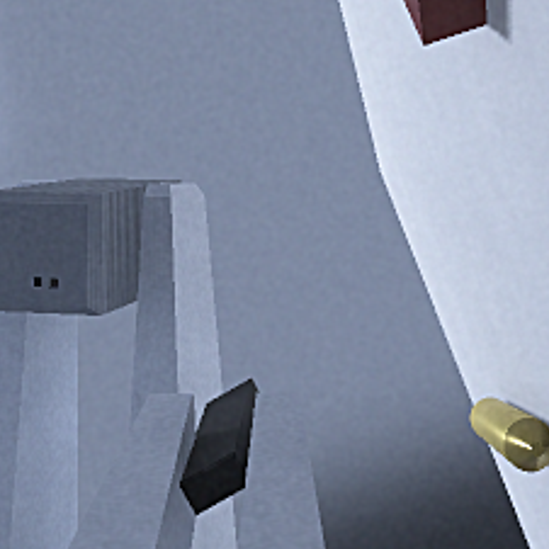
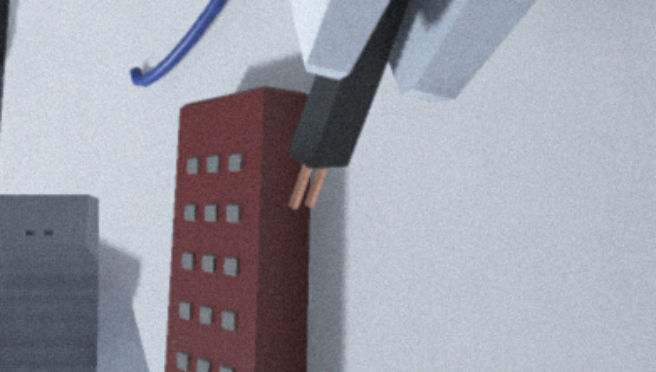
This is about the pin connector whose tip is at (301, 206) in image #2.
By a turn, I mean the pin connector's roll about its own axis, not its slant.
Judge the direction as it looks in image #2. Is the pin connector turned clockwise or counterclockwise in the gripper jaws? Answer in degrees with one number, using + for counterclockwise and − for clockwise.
29
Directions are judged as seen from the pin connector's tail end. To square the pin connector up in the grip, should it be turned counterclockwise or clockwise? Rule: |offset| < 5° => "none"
Clockwise
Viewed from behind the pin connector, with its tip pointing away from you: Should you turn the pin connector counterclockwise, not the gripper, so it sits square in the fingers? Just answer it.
No
